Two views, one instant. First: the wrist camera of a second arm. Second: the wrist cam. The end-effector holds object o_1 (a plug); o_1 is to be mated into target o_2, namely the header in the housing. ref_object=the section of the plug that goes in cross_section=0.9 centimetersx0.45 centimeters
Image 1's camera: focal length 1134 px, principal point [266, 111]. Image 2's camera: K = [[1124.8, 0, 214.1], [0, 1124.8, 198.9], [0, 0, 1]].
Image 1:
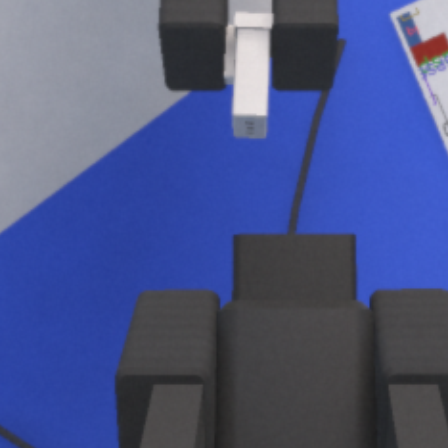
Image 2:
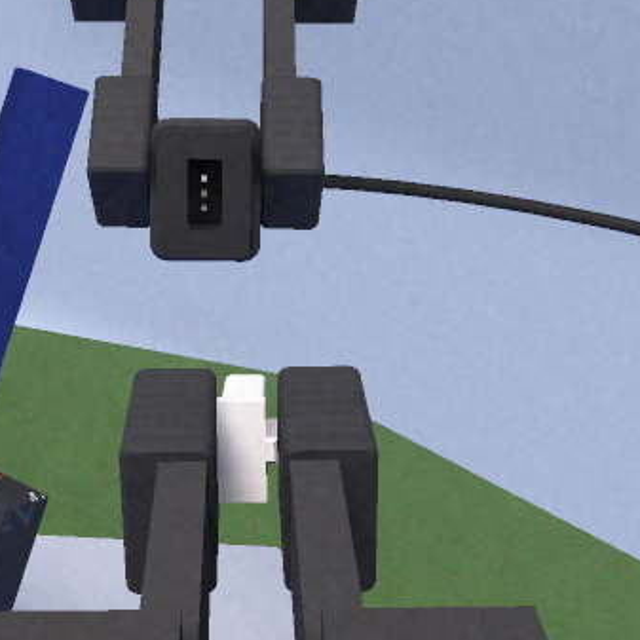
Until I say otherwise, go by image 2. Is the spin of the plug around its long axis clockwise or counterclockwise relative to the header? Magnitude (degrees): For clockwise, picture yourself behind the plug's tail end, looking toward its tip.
1.7° counterclockwise

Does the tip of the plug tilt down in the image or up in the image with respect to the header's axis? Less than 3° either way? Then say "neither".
neither

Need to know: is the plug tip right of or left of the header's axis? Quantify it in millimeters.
5.6 mm right

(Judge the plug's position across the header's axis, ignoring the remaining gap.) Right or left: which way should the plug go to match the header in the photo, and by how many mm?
Left, 5.6 mm

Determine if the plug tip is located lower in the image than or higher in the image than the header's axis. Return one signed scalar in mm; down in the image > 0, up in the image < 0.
23.6

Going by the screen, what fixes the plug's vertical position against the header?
Bring it higher
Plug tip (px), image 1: [249, 128]
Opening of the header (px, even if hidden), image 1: [294, 251]
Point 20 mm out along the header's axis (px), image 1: [292, 76]
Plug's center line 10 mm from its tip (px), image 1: [252, 58]
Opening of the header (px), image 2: [203, 194]
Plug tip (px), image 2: [246, 413]
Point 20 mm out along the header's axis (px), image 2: [197, 207]
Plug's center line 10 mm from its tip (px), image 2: [243, 439]
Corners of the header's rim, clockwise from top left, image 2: [185, 158], [222, 159], [221, 229], [185, 229]
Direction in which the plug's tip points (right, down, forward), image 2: [0.06, -0.09, 0.99]
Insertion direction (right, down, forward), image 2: [0.02, -0.08, 1.00]
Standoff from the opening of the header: 21.7 mm
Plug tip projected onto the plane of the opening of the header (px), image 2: [245, 370]
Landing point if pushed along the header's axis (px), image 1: [248, 290]

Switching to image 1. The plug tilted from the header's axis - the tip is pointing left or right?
Left
